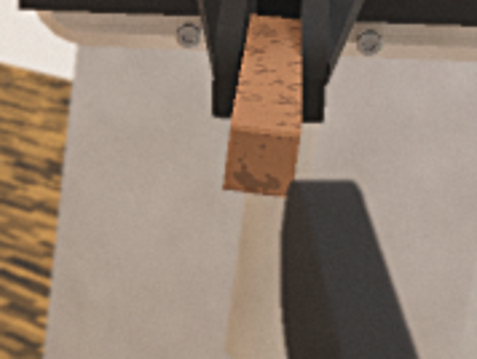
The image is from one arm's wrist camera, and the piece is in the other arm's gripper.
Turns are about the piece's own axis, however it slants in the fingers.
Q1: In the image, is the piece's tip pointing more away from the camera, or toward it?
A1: toward
